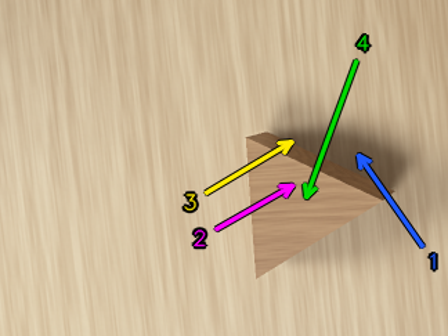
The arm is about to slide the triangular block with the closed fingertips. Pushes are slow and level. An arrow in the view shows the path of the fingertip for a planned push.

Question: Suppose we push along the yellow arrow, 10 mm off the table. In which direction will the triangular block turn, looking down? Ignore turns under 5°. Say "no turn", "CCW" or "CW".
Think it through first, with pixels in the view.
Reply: The push goes from (206, 192) to (291, 142).
In the view, it goes mostly right.
The center of mass is at (304, 200).
The push's line passes above the center of mass.
Pushing right, above the center of mass, turns it clockwise.
Answer: CW
